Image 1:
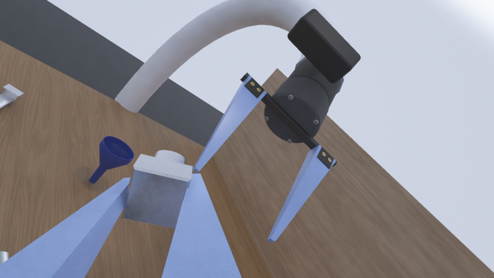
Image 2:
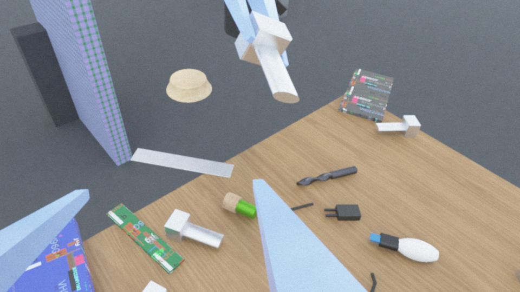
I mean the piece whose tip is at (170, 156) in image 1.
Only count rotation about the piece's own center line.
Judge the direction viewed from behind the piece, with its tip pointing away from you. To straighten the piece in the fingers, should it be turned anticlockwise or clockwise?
Anticlockwise

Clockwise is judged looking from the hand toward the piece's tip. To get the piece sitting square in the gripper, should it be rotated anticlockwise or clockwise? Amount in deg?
Anticlockwise, 18 degrees
